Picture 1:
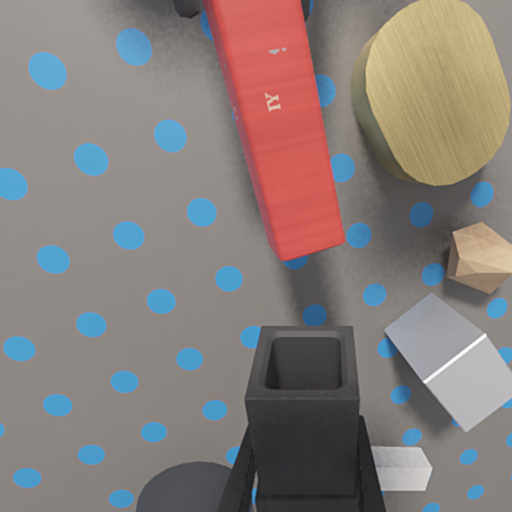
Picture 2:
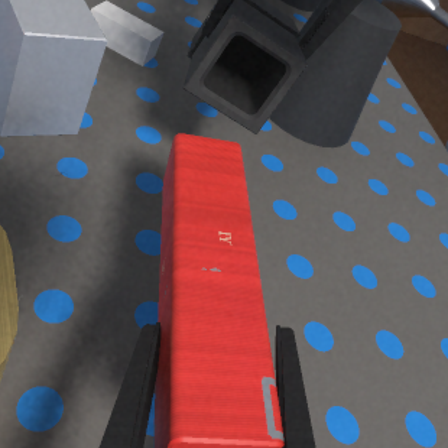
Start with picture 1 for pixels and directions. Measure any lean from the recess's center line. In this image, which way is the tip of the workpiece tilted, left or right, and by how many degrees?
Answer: Right, 11 degrees

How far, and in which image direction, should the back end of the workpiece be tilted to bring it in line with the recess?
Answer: 11° to the right

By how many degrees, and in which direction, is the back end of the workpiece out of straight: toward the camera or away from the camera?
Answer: 9°, away from the camera

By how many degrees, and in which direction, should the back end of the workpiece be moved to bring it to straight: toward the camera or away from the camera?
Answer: 9°, toward the camera

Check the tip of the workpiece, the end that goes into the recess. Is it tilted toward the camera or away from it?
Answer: Toward the camera

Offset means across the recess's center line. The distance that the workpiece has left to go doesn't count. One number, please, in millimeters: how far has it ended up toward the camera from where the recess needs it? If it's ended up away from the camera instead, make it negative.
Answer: -22 mm

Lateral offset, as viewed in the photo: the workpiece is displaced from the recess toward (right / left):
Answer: Right

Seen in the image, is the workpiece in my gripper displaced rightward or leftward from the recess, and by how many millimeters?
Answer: Rightward, 1 mm

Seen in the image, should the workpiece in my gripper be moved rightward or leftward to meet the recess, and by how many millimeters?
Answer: Leftward, 1 mm
